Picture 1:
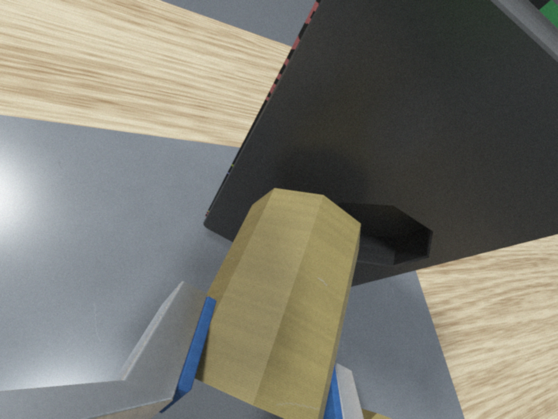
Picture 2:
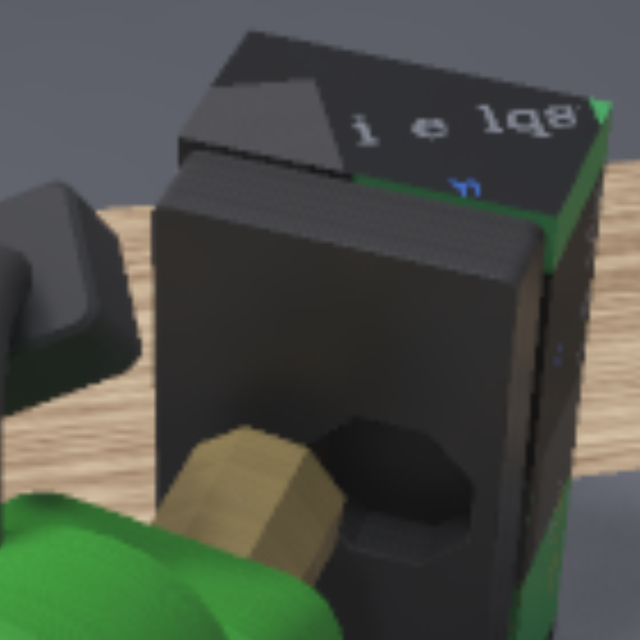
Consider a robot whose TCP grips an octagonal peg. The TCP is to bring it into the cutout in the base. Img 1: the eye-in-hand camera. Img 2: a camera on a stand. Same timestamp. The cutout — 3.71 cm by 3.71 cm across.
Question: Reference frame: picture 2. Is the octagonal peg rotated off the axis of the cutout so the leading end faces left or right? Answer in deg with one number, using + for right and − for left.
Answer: 0
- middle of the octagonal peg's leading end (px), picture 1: x=305, y=227
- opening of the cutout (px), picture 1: x=369, y=238
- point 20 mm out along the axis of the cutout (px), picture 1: x=360, y=290
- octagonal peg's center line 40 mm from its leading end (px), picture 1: x=257, y=359
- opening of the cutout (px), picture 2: x=388, y=493
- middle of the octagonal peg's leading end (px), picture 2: x=266, y=495
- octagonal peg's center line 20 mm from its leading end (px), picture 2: x=233, y=553
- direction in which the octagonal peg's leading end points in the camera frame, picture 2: [0.34, -0.63, 0.70]
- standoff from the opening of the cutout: 0.96 cm
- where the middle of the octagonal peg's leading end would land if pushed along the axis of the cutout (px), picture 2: x=280, y=468
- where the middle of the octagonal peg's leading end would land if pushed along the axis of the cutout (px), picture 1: x=312, y=204
